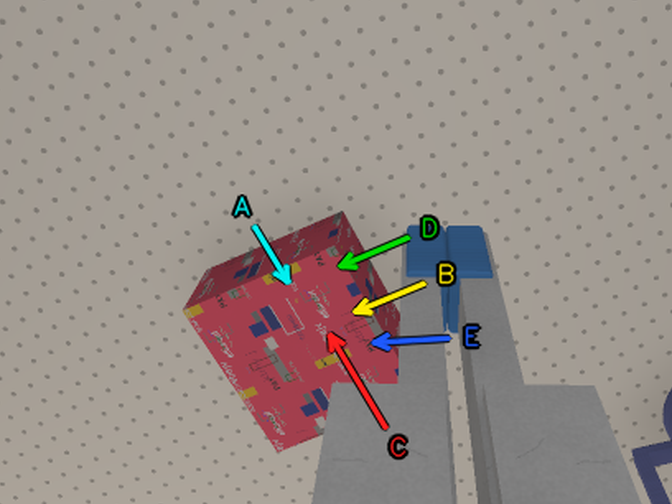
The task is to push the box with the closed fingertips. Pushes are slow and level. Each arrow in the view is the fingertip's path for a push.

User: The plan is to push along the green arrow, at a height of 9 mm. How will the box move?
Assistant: It slides, and turns counterclockwise by about 15° (seen from above).
